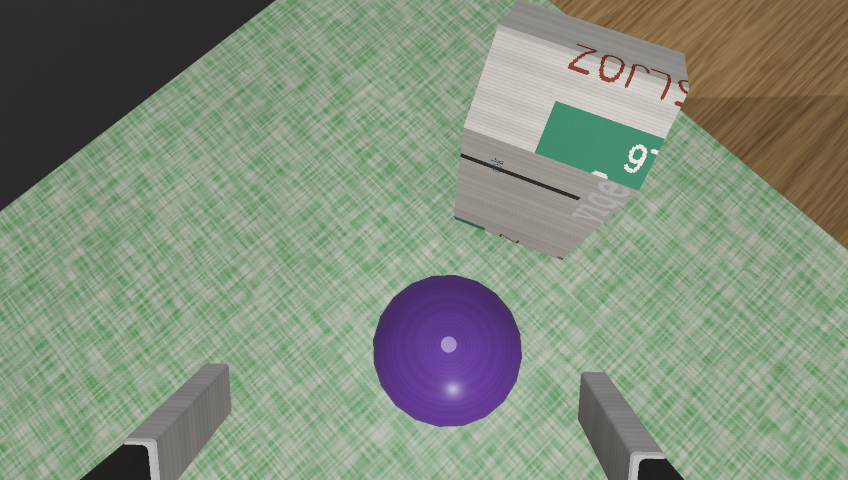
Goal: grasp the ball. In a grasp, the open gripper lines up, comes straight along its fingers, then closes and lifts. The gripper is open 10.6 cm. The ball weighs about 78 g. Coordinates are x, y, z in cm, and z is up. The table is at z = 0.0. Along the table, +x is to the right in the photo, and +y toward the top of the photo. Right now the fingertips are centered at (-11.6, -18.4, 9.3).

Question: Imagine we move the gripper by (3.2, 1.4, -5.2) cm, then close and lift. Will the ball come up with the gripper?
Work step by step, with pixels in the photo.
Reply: Open fingertips: (360, 349) and (622, 355)
Their height above the table: 4.1 cm
Way in: clear.
The fingers overlap it by 2.2 cm from their tips.
Width at the pads: 5.8 cm
Once gripped, the pads press on it about 20° from head-on.
Weight: about 78 g
Center of mass: (447, 348)
The pads can hold that.
Answer: Yes.
